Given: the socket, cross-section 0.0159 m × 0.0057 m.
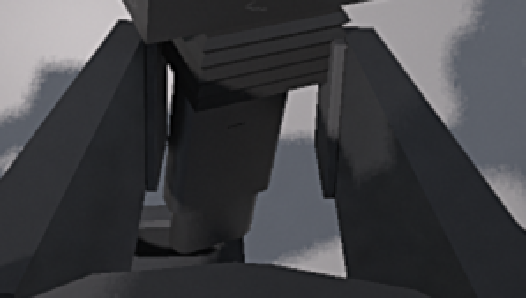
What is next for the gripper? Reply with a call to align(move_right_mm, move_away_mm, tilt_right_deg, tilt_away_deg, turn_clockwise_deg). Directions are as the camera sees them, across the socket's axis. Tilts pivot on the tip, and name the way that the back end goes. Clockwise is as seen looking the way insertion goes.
align(-6.2, 0.6, -6, -6, 21)
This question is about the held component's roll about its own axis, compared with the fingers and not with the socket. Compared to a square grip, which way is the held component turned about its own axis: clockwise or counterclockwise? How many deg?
26° counterclockwise
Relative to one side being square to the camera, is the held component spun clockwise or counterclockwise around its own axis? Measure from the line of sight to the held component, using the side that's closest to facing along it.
counterclockwise
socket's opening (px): (174,238)
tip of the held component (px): (210,234)
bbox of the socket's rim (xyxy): [129, 223, 219, 254]
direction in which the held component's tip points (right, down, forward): [-0.08, 0.79, 0.61]
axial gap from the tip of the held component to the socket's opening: 2.0 mm
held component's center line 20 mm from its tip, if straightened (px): (210,164)
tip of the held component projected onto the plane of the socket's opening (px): (210,240)
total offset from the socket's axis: 6.3 mm
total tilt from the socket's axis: 8°
